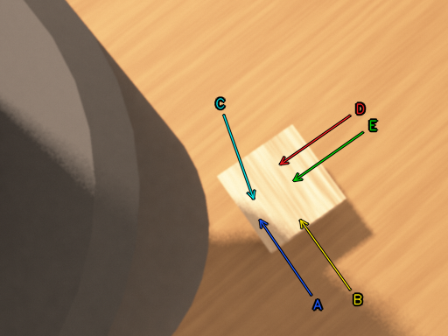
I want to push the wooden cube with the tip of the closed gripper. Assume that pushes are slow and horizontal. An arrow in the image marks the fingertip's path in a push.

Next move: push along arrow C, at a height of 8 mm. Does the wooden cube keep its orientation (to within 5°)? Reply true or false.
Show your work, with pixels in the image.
The push goes from (223, 115) to (253, 198).
In the image, it goes mostly down.
The center of mass is at (281, 193).
The push's line passes left of the center of mass.
Pushing down, left of the center of mass, turns it counterclockwise.
Answer: false
